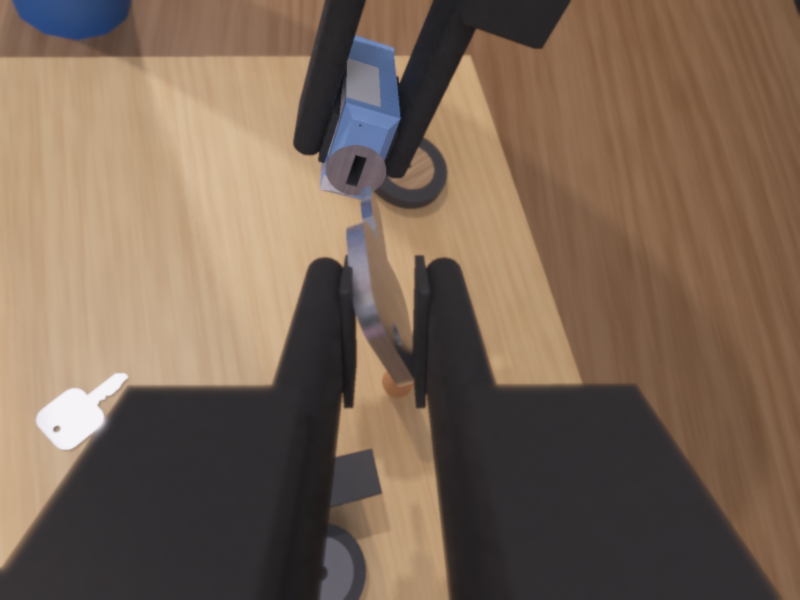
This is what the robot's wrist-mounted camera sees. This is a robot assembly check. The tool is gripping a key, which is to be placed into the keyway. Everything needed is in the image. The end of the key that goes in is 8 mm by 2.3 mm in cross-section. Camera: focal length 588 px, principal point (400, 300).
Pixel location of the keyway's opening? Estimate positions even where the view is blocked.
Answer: (356, 171)

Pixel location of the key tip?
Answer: (367, 191)

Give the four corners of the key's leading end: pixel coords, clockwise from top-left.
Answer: (360, 189), (370, 185), (374, 193), (364, 197)

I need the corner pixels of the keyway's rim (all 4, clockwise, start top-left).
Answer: (355, 154), (367, 157), (356, 186), (345, 184)

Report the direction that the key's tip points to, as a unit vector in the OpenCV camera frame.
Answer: [-0.12, -0.75, 0.65]

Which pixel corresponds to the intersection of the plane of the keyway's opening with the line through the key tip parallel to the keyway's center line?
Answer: (366, 161)

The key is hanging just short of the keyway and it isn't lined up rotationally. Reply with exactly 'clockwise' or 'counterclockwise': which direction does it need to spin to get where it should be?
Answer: clockwise

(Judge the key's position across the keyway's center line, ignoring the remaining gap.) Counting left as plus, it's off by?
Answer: -2.5 mm

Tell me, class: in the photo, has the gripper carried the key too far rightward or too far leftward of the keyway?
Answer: It has carried it too far rightward.

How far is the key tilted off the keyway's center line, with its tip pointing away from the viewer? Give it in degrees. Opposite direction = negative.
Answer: -1

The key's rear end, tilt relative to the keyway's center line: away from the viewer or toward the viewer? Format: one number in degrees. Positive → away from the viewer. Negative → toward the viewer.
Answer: 1

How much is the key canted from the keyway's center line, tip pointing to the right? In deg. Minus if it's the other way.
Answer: -4

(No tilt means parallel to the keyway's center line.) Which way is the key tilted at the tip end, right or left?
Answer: Left

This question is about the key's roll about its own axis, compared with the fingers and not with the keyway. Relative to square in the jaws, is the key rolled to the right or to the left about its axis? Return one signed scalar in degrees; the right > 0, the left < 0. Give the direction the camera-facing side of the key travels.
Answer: -20

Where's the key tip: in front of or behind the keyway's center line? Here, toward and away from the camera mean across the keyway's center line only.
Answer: in front

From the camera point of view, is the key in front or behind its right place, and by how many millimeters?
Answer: In front, 2.6 mm
